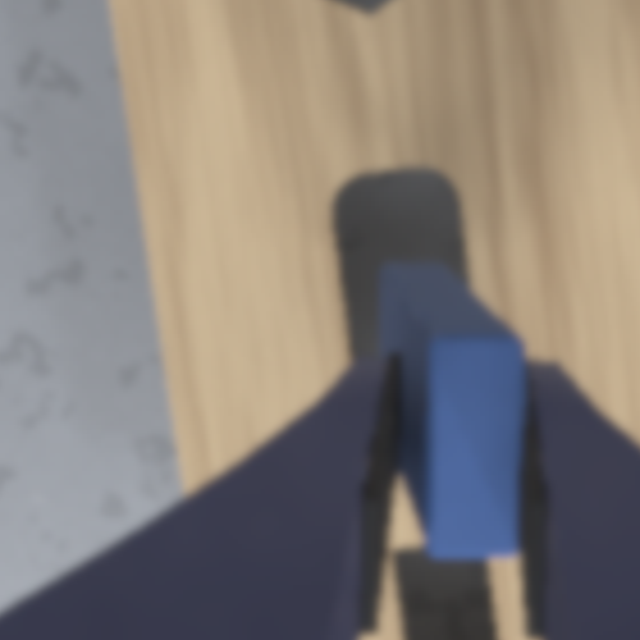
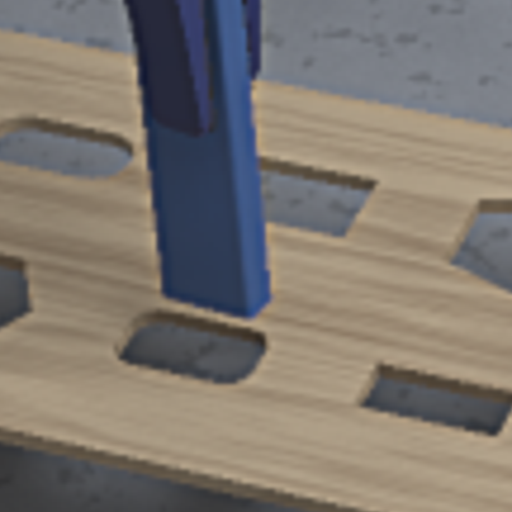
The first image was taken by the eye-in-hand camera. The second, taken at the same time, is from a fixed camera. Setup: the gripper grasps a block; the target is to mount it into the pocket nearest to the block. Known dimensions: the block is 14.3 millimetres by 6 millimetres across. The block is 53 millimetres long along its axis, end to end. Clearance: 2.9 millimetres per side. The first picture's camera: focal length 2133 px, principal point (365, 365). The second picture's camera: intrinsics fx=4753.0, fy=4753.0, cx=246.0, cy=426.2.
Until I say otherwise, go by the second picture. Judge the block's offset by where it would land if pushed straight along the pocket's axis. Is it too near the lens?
Yes

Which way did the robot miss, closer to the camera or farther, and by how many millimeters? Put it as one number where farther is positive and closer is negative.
-1.6 mm

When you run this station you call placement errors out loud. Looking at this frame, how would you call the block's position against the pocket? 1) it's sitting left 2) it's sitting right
2

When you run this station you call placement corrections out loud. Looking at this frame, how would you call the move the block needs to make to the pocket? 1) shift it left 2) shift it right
1

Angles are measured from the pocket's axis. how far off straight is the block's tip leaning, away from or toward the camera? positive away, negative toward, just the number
-6.9°

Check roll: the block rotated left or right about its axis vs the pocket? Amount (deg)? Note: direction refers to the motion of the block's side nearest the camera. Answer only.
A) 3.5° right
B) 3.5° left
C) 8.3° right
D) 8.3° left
D

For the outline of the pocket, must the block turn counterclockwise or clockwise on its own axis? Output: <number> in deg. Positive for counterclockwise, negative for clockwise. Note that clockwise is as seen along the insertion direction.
8.3

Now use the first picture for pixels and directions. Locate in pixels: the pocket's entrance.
(404, 279)

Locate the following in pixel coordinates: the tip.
(412, 344)

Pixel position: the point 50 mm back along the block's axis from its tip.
(470, 438)

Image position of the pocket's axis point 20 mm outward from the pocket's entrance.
(397, 317)

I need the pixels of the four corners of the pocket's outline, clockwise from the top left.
(325, 177), (455, 161), (482, 379), (354, 394)

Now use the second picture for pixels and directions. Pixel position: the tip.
(217, 300)

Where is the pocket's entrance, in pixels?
(191, 346)

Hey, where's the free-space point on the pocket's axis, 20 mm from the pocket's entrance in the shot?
(178, 231)

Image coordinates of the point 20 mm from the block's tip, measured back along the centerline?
(203, 172)

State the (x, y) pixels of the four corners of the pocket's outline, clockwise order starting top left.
(141, 304), (277, 333), (243, 389), (105, 359)

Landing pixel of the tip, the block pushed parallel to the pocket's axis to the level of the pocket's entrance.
(222, 351)

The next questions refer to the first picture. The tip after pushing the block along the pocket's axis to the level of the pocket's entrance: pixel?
(415, 325)

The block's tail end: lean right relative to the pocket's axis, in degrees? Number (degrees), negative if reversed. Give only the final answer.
5.7

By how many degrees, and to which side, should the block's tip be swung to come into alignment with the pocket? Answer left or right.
5.7 degrees, right
